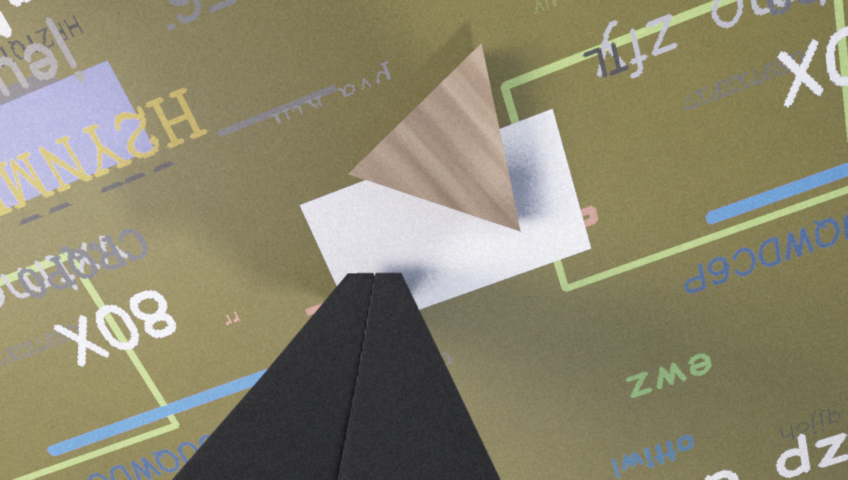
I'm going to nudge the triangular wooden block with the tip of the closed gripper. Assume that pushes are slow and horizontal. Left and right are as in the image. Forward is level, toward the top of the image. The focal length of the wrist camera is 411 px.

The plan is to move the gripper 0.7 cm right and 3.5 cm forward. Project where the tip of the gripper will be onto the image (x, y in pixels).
(400, 163)

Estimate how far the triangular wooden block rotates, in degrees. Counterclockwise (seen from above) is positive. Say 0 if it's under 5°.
-27
